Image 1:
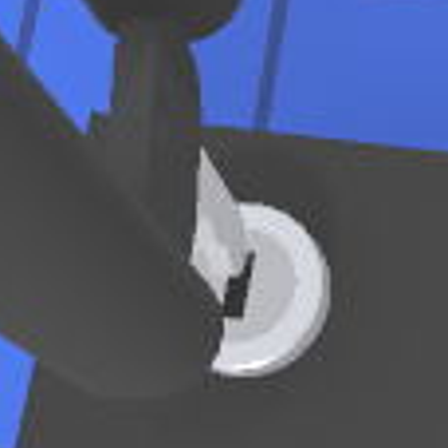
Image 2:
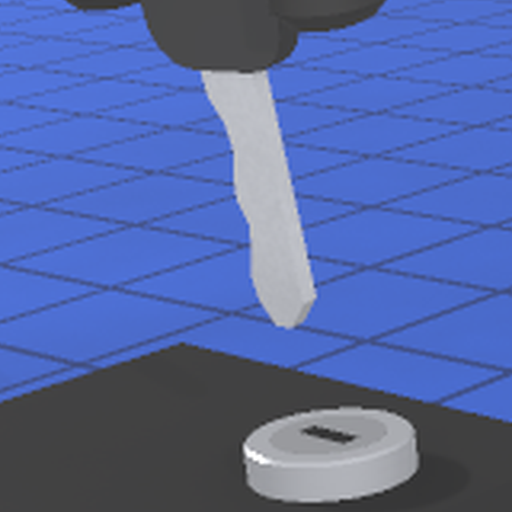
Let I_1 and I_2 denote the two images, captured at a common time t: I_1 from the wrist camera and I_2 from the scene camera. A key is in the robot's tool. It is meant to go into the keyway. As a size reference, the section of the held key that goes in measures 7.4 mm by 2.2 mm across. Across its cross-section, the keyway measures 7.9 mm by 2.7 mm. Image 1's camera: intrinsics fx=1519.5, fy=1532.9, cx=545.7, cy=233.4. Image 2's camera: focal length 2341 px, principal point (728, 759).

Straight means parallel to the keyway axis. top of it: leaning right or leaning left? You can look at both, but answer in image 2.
left

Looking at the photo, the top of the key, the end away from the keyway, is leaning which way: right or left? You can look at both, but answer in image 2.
left

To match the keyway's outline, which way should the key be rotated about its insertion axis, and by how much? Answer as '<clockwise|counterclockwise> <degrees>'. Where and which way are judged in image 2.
clockwise 8

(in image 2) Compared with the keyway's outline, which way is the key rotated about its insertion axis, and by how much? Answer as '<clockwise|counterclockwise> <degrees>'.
counterclockwise 8

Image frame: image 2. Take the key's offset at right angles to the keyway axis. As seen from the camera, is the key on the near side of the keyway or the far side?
near

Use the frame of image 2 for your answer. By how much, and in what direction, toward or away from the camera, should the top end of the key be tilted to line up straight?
4° away from the camera

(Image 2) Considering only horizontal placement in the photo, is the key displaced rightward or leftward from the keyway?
It's displaced leftward.
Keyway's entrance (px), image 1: (238, 284)
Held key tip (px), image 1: (234, 255)
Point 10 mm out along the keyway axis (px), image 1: (212, 263)
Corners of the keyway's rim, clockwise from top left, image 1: (233, 249), (255, 252), (242, 320), (219, 317)
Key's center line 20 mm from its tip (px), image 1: (198, 204)
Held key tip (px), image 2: (290, 323)
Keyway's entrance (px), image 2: (328, 434)
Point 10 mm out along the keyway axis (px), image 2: (317, 350)
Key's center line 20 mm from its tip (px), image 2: (249, 145)
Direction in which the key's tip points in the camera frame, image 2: [0.12, 0.84, 0.53]
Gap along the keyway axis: 14.0 mm
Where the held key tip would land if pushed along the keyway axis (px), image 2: (306, 444)
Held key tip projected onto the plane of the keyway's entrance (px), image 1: (268, 286)
